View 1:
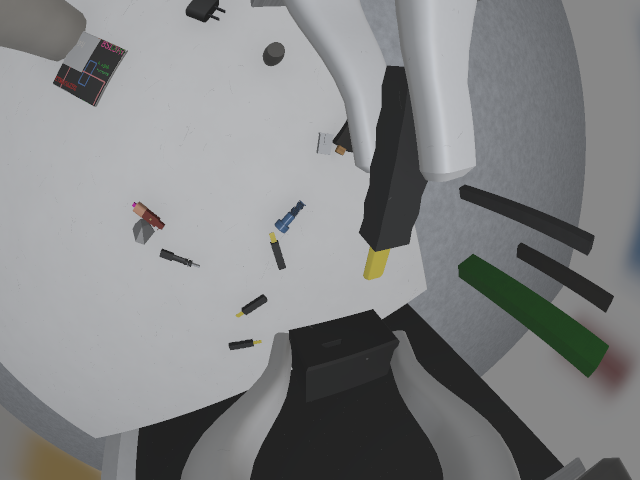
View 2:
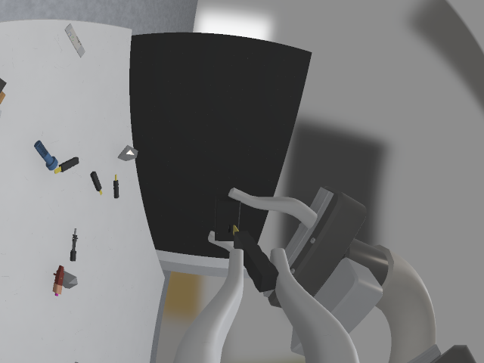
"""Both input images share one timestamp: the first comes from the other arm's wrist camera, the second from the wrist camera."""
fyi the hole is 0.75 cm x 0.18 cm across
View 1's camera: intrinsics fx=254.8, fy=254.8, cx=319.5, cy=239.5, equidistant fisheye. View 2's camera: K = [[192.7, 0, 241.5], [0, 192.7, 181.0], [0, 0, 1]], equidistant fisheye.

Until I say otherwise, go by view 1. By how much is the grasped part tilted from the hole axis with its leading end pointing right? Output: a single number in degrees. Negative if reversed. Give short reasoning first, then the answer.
Leading end at (373, 277)
30 mm back along its center line: (397, 183)
If it were straight, that would be at (388, 176)
The difference has a component of 7.3 px right
At about 4.08 px/mm, that's 7.3 / 4.08 = 1.8 mm
Its tail end leans asin(1.8 / 30) = 3° that way, so its leading end points left
Answer: -3

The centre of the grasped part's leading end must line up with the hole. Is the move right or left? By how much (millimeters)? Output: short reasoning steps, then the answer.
Leading end at (373, 277), hole at (332, 343)
Gap along the axis ≈ 25.4 mm
Pushed straight in, it lands at (361, 335)
Its miss has a component of 27.3 px right
Scale that way ≈ 2.87 px/mm
Offset = 27.3 / 2.87 = 9.5 mm
Answer: Left, 9.5 mm

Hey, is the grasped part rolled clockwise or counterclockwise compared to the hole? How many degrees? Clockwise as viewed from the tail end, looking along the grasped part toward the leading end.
Counterclockwise, 1°

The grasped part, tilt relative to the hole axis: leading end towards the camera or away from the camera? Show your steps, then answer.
Leading end at (373, 277)
30 mm back along its center line: (397, 183)
If it were straight, that would be at (388, 176)
The difference has a component of 4.4 px towards the camera
At about 0.88 px/mm, that's 4.4 / 0.88 = 5.0 mm
Its tail end leans asin(5.0 / 30) = 10° that way, so its leading end points away from the camera
Answer: Away

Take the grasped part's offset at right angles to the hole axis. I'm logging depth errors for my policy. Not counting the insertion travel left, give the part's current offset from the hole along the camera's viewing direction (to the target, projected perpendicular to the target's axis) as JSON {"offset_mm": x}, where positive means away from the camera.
{"offset_mm": 6.0}
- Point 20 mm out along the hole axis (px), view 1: (337, 299)
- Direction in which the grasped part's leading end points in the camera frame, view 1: [-0.07, 0.81, 0.59]
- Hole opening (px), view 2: (229, 228)
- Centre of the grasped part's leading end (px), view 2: (234, 228)
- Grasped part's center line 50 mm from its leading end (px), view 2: (263, 274)
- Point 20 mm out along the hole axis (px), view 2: (232, 239)
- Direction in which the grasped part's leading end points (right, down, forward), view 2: [-0.31, -0.22, 0.92]
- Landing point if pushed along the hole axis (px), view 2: (230, 216)
